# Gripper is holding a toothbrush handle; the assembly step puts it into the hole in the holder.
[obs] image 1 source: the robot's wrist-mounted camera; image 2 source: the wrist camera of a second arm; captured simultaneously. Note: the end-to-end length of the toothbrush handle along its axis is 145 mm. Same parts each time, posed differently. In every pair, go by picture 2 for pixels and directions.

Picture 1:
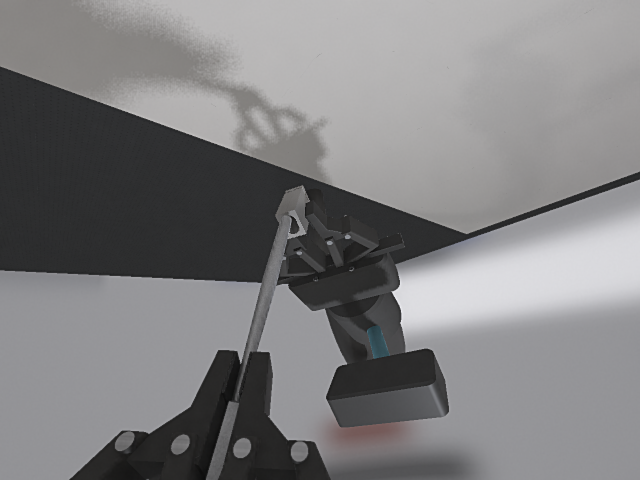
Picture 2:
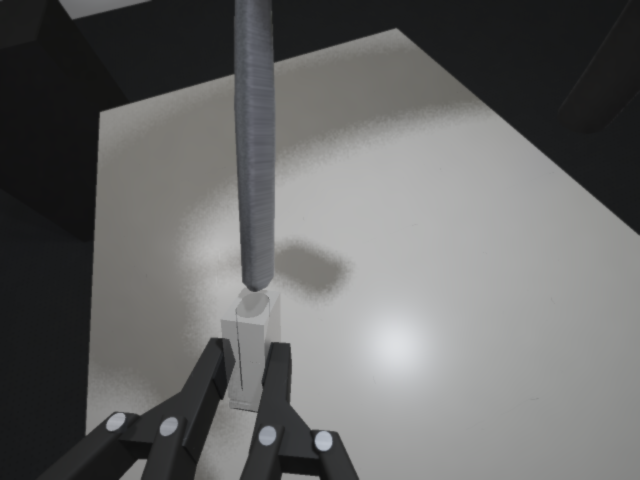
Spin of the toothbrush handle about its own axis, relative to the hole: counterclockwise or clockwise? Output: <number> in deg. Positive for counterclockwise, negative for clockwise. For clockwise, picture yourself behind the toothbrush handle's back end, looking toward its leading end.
-34
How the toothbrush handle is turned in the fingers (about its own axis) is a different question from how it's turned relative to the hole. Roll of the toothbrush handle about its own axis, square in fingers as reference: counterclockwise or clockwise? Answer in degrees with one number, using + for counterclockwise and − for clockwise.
-13
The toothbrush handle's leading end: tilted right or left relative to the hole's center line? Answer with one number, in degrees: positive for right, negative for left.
-1
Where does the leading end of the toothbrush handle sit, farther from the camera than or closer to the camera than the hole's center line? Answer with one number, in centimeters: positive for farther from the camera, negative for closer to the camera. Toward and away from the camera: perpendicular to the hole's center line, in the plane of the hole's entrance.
0.55
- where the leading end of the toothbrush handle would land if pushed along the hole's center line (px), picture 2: (258, 295)

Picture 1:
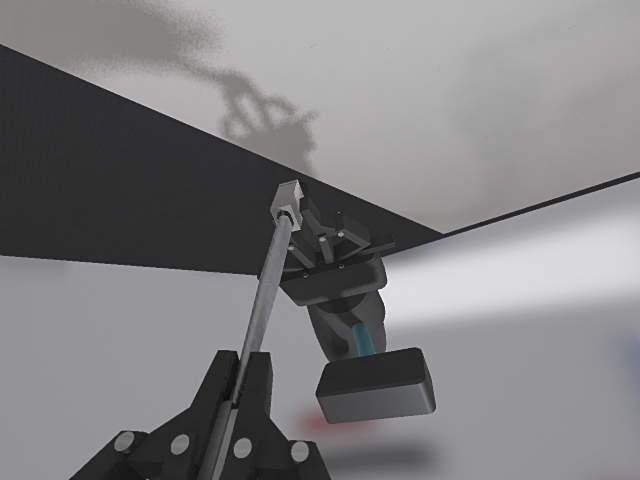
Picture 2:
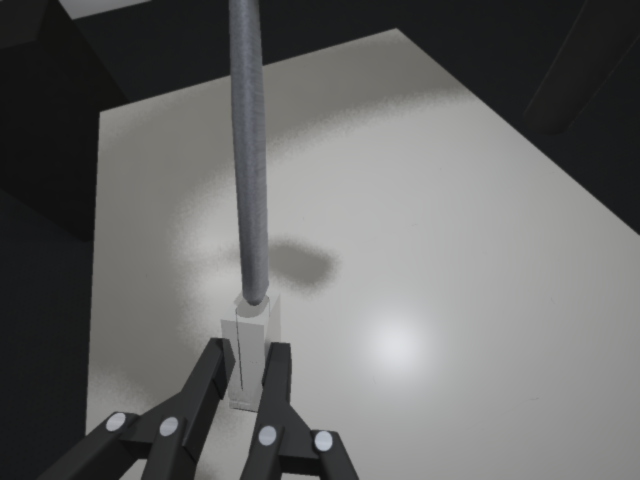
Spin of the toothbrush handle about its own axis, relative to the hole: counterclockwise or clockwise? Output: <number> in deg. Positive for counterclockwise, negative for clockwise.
0
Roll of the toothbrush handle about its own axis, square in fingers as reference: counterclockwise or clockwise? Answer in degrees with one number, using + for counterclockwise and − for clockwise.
18
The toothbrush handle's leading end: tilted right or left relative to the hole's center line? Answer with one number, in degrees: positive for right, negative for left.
0
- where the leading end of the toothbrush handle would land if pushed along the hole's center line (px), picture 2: (256, 304)
